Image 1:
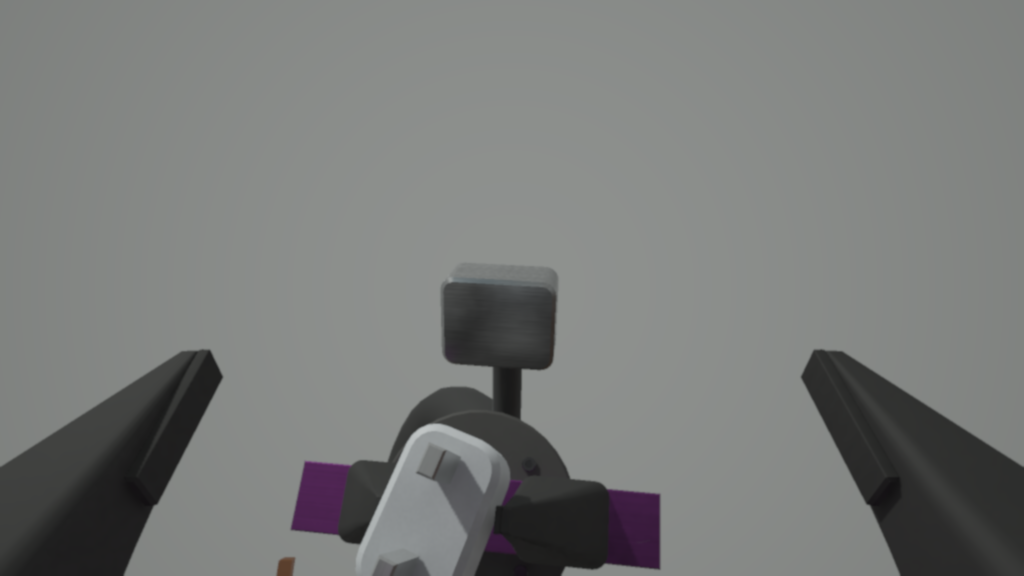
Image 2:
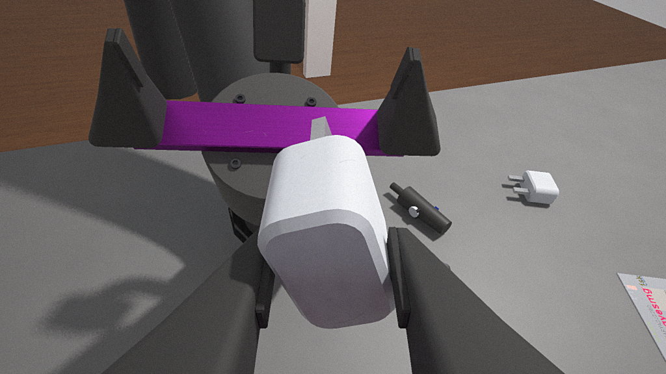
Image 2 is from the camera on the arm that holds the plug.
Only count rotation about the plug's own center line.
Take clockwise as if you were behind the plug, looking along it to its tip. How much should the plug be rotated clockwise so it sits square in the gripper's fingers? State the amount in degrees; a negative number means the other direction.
17
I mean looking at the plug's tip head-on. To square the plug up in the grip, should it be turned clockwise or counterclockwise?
Counterclockwise
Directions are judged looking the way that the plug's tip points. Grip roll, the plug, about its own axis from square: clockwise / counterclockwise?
Counterclockwise
